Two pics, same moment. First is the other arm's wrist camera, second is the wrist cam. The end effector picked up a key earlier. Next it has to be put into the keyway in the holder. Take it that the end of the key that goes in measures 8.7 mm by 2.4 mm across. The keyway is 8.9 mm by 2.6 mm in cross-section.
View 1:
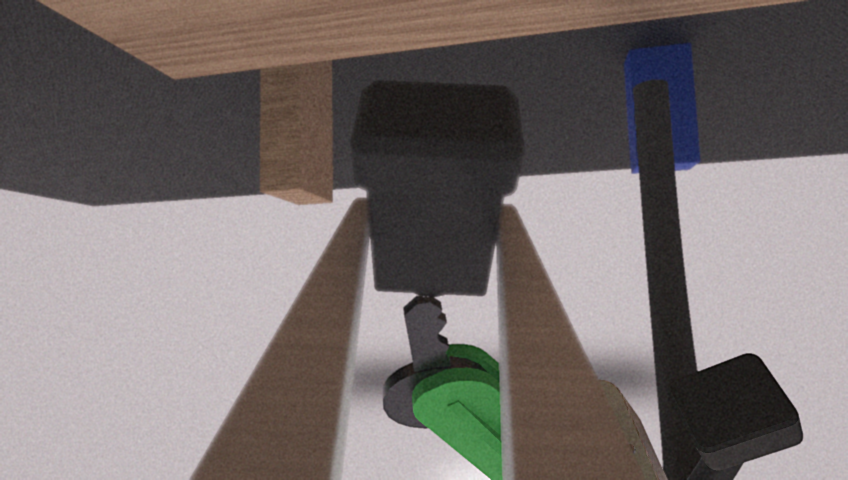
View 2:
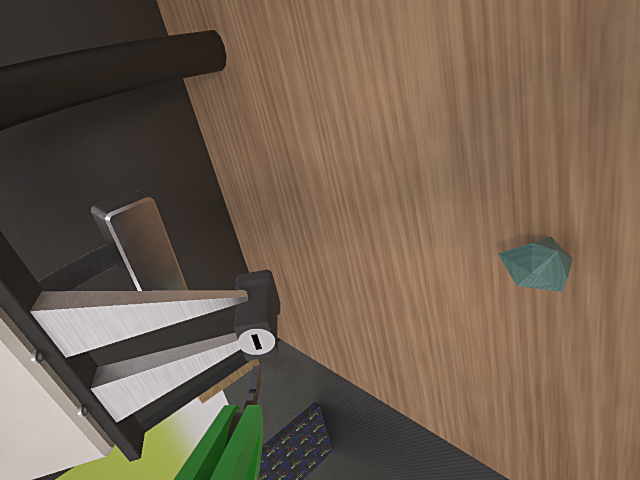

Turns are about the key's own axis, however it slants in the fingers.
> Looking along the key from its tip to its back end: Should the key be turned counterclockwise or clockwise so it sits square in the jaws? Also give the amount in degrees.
0°
